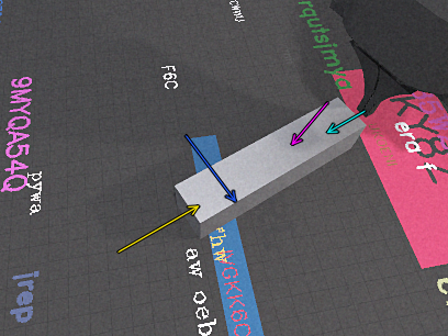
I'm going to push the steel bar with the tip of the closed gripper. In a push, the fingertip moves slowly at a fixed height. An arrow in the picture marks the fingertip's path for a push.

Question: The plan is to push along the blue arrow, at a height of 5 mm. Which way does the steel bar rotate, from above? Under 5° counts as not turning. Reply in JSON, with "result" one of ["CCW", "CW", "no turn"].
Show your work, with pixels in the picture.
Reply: The push goes from (186, 135) to (235, 200).
In the picture, it goes mostly down.
The center of mass is at (272, 165). Projected to the push's height, it's at (269, 171).
The push's line passes left of the center of mass.
Pushing down, left of the center of mass, turns it counterclockwise.
Answer: {"result": "CCW"}
